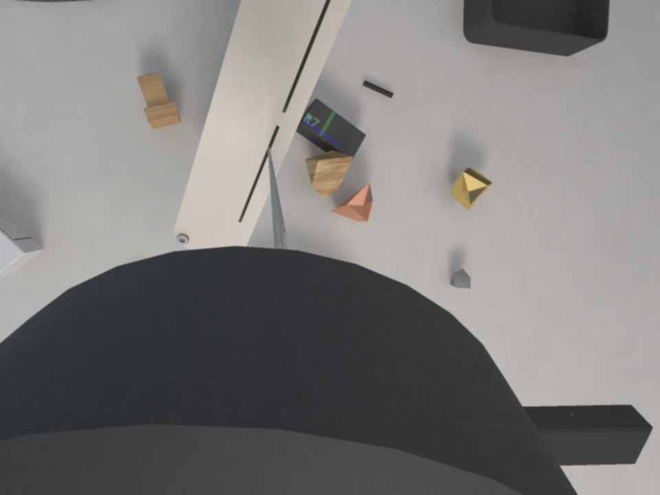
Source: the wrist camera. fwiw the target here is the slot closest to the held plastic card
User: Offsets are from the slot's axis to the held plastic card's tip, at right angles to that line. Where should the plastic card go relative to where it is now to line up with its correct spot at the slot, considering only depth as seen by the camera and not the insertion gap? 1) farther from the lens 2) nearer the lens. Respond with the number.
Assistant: 2
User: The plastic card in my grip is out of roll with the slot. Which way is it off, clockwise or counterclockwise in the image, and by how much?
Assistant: Counterclockwise, by 24°.
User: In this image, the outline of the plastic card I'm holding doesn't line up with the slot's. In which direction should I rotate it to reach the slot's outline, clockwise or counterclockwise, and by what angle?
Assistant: Clockwise, 24°.
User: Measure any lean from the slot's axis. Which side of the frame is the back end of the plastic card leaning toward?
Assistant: Right
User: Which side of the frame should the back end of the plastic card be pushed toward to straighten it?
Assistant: Left
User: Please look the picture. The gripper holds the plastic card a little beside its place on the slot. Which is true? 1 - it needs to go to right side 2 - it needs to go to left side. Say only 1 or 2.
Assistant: 2
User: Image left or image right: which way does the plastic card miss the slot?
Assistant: Image right
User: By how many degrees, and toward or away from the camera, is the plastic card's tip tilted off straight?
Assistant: 7 degrees, away from the camera.
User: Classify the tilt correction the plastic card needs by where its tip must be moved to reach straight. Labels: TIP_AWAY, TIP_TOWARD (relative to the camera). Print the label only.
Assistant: TIP_TOWARD
